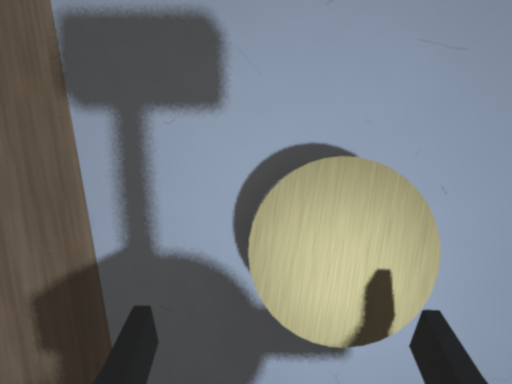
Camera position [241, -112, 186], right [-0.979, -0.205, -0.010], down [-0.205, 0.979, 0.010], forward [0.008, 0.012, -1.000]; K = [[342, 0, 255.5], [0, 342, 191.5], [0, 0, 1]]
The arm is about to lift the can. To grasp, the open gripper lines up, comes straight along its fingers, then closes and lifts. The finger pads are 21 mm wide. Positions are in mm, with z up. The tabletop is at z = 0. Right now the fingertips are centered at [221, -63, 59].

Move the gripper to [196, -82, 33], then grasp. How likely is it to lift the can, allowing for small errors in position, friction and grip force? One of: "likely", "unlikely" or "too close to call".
too close to call

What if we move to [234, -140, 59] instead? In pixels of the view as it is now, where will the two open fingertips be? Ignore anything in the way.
[162, 116] and [423, 118]

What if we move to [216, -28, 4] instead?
[182, 349] and [363, 352]

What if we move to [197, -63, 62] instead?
[217, 342] and [484, 346]

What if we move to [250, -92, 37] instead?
[119, 228] and [341, 230]

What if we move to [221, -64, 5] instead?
[186, 282] and [369, 284]

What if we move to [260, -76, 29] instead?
[98, 254] and [308, 257]
